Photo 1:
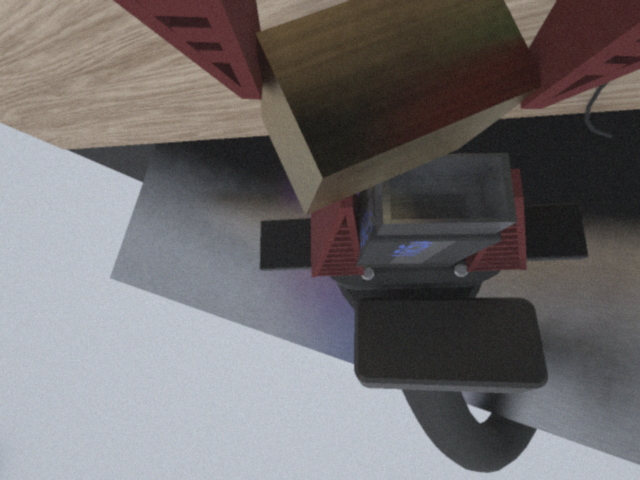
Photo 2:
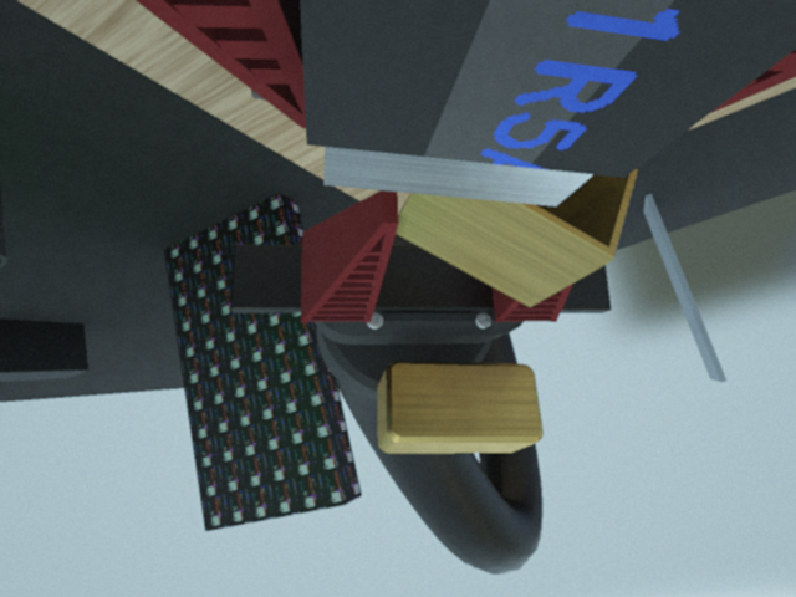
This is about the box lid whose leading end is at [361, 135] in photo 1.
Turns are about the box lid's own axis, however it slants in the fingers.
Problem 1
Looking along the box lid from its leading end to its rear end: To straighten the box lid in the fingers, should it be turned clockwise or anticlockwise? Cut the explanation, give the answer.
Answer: anticlockwise
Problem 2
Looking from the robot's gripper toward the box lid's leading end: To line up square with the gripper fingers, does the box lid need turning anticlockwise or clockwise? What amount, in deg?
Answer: 27 degrees clockwise
